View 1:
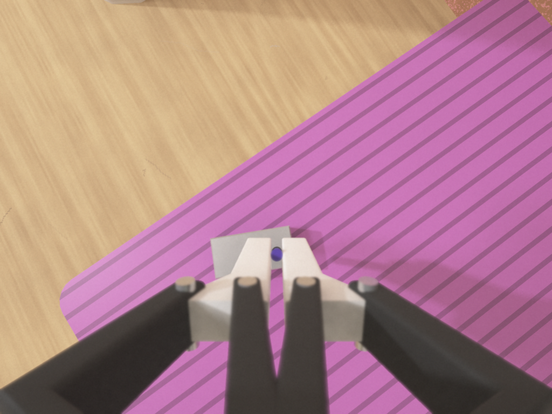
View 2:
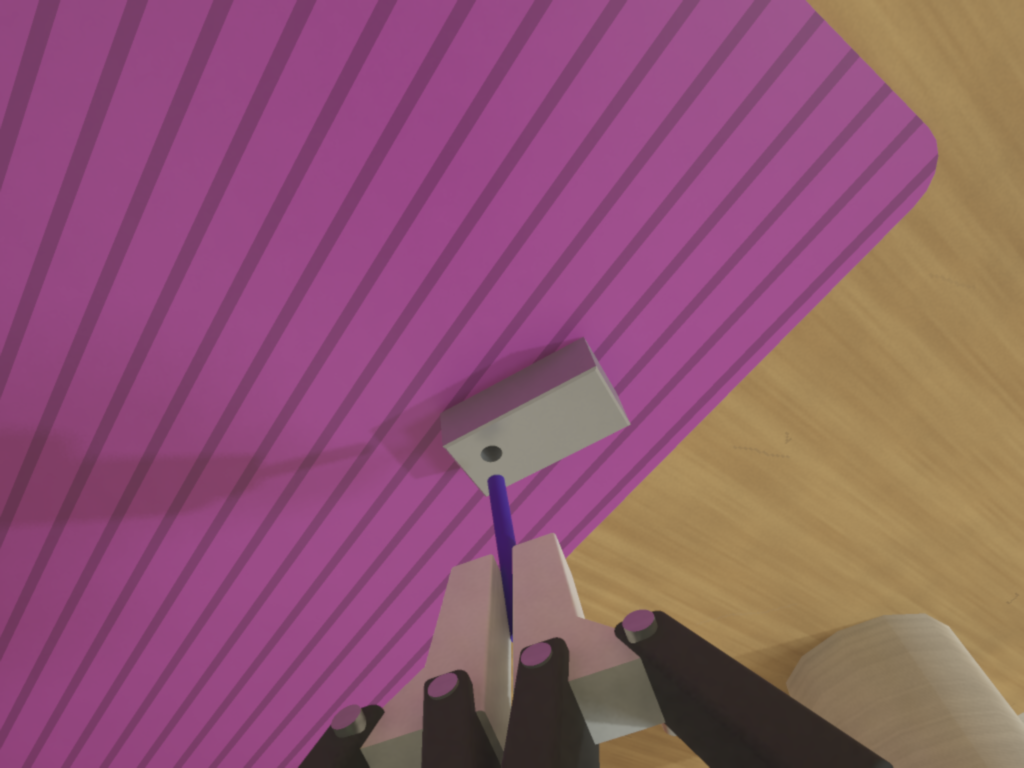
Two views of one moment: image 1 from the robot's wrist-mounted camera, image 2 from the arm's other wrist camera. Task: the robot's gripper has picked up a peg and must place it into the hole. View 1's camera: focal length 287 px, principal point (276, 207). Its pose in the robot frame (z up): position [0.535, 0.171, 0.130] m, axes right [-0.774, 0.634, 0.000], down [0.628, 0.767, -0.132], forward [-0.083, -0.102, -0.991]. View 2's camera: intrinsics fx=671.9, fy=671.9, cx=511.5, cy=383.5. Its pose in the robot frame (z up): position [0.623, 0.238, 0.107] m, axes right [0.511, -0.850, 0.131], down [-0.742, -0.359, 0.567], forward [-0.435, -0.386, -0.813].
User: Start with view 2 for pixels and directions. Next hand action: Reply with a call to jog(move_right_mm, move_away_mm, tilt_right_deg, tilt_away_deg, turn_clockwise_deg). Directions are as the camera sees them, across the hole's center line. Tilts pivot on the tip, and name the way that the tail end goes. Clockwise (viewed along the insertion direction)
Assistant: jog(0.0, 0.0, 0, 0, 0)
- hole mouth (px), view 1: (276, 251)
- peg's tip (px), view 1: (276, 252)
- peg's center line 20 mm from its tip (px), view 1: (276, 253)
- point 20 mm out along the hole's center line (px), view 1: (276, 252)
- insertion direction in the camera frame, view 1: [0.00, 0.13, 0.99]
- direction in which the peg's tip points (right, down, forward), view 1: [0.00, 0.13, 0.99]
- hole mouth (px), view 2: (491, 453)
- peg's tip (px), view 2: (495, 480)
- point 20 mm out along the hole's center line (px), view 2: (501, 513)
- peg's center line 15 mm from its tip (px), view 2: (503, 528)
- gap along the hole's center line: 9.6 mm
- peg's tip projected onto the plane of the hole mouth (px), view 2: (491, 453)
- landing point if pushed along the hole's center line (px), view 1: (276, 251)
